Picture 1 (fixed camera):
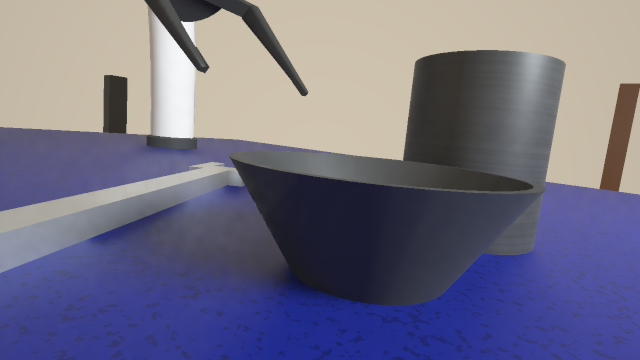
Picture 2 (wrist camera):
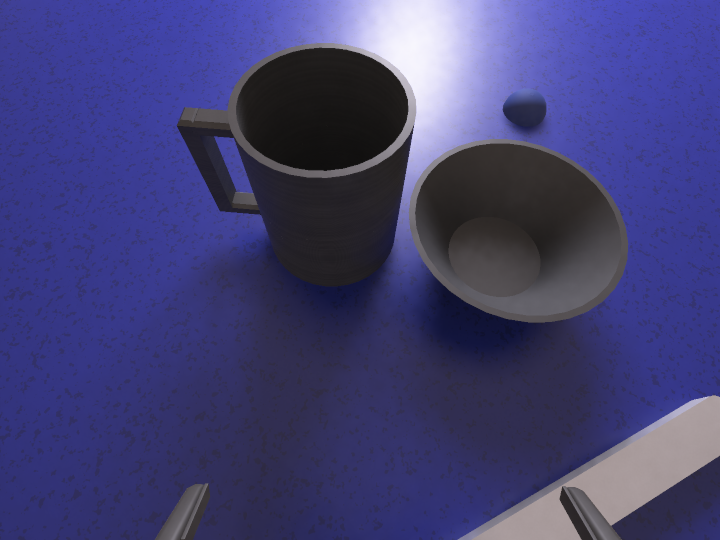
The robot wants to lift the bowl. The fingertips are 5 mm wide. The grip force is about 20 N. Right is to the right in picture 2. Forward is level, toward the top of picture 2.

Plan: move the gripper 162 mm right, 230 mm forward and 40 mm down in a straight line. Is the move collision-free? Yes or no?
Yes
